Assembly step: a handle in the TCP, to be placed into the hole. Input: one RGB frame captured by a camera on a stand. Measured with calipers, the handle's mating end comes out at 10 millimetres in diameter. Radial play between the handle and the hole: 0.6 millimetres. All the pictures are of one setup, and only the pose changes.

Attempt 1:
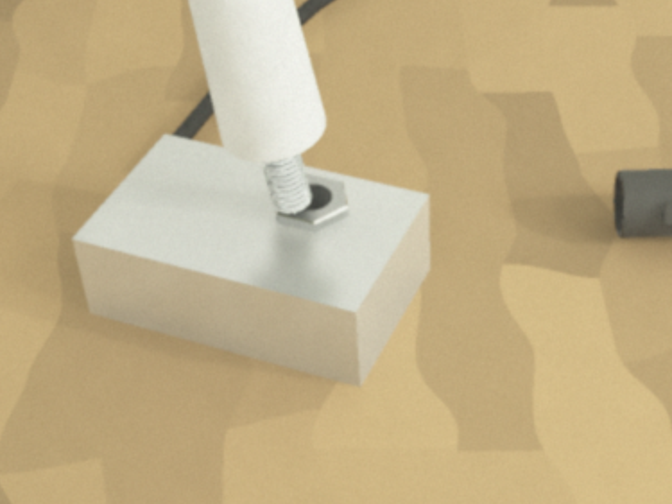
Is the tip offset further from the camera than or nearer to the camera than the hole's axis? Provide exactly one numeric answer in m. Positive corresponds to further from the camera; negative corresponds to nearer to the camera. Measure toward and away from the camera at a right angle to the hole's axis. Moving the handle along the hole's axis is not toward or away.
-0.0019

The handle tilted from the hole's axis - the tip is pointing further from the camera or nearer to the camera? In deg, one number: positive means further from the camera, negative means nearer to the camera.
1

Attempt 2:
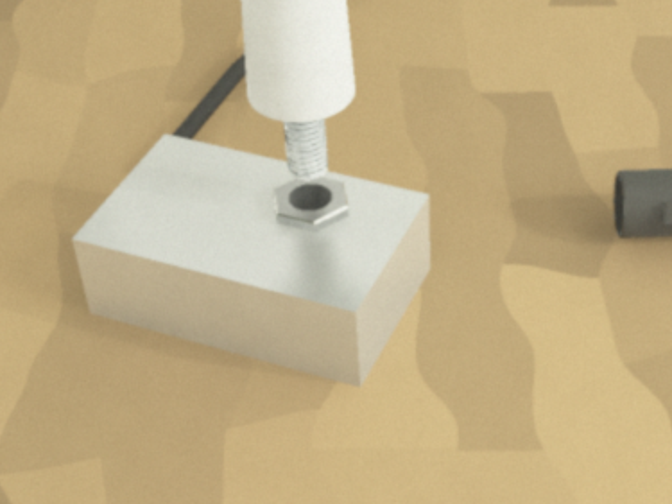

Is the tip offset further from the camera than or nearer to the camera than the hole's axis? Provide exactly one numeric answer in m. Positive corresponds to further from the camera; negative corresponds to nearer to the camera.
0.0000

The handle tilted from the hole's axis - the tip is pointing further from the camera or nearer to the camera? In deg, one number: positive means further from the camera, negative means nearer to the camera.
0

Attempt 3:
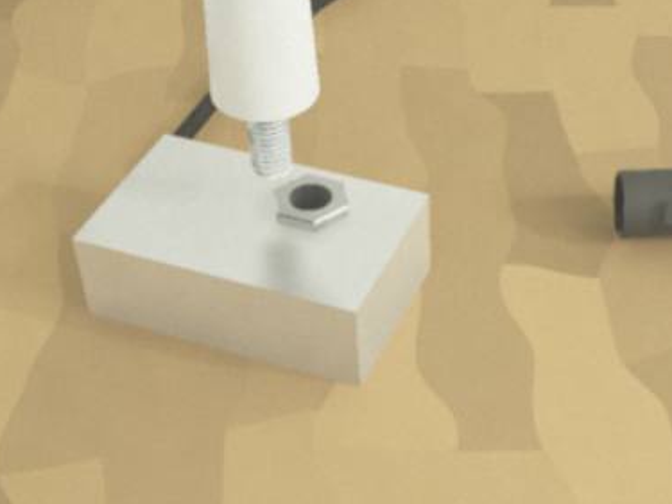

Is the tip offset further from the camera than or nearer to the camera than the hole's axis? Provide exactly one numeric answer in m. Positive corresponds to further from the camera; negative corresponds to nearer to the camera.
-0.0001

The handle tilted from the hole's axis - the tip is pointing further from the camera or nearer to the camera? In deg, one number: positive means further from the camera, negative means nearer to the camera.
1
